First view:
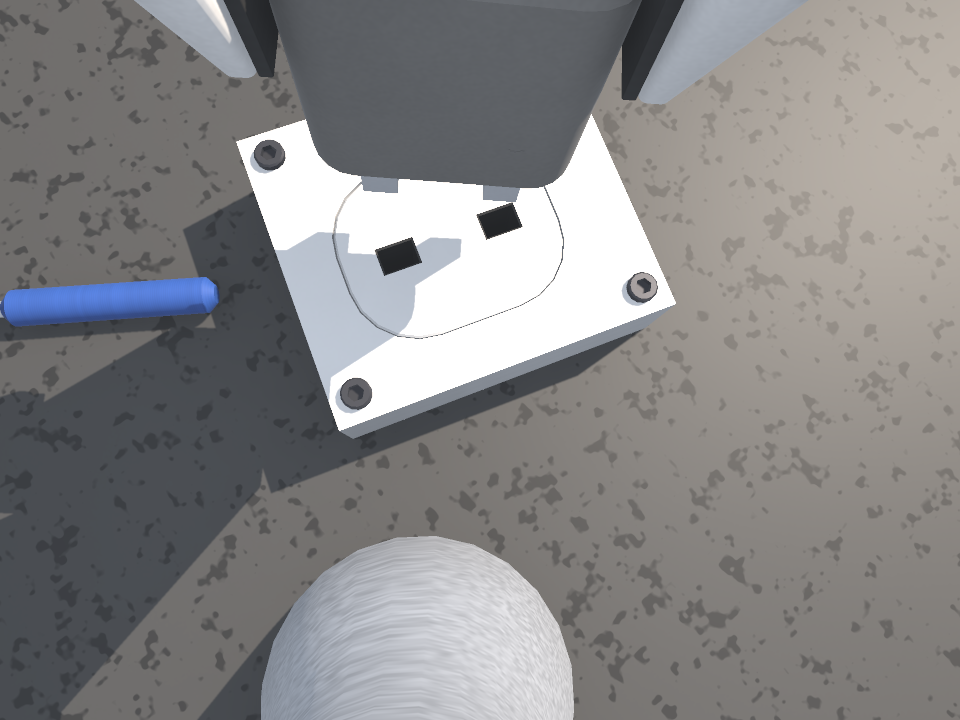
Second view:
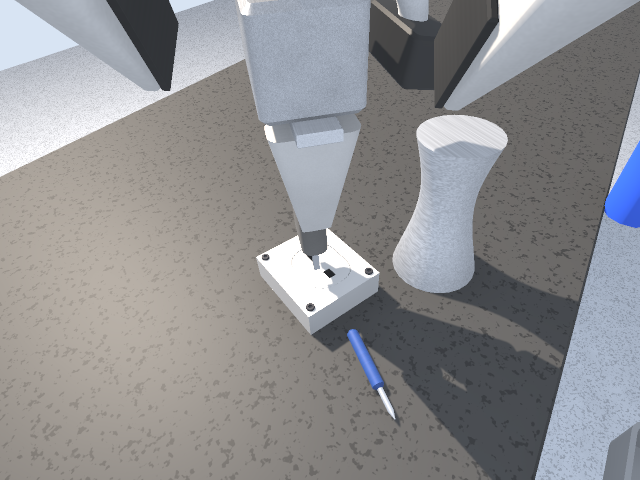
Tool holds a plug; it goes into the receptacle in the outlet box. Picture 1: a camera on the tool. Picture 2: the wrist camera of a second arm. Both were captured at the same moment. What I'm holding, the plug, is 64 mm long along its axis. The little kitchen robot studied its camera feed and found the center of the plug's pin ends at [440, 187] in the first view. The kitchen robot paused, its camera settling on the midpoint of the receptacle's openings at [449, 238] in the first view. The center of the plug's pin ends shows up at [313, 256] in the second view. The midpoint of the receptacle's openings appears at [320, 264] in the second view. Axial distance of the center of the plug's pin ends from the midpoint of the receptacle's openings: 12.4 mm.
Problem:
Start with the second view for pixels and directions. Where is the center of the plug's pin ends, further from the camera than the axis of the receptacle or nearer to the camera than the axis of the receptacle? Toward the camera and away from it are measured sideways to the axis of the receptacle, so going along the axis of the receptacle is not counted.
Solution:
nearer
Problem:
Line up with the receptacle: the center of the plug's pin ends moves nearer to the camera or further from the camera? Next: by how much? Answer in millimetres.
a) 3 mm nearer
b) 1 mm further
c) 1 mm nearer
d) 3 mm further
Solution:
d
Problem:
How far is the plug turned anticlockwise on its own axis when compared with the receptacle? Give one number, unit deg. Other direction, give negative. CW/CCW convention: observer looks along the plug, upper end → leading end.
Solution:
-24
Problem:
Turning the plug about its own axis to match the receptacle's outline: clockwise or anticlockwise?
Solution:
anticlockwise
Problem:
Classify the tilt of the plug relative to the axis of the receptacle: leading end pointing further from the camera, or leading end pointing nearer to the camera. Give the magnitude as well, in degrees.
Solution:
nearer, 1 deg
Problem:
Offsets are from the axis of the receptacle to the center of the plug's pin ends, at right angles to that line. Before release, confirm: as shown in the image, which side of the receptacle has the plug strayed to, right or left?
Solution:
Left
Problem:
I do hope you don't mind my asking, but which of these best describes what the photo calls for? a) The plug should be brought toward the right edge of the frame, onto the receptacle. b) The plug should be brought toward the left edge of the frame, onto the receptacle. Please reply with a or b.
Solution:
a
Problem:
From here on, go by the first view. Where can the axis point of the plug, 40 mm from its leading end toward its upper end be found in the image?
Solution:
[448, 54]
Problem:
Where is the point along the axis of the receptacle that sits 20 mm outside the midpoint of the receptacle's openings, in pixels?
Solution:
[450, 197]
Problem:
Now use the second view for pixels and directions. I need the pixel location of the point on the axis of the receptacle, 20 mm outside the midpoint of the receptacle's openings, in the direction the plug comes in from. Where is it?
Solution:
[319, 245]
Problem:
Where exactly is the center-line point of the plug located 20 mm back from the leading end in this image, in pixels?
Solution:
[310, 235]
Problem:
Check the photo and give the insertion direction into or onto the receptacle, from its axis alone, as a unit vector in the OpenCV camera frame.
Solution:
[0.05, 0.71, 0.71]
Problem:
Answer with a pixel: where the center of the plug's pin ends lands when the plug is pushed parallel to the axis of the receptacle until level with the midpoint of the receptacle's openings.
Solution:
[314, 268]
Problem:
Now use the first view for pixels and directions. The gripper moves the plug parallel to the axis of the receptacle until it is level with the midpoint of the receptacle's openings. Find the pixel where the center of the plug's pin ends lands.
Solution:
[440, 213]
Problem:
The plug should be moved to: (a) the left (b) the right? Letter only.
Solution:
b
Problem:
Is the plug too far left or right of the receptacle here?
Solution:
left
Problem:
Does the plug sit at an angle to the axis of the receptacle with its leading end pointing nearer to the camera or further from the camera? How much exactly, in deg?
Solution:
nearer, 1 deg
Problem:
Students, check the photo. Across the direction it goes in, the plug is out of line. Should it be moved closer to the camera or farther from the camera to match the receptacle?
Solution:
Closer
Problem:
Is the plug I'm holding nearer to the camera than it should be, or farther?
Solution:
It's farther than it should be.
